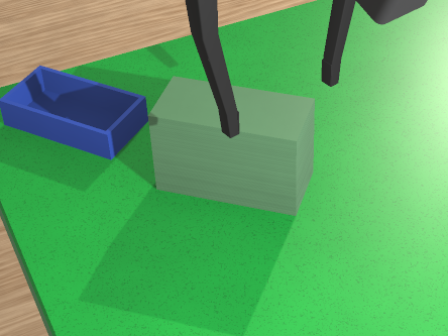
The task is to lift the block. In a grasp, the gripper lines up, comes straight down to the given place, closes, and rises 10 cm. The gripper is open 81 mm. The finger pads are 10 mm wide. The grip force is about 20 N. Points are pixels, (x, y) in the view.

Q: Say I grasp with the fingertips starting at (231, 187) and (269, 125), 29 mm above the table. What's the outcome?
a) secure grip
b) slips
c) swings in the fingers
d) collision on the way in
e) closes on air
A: a
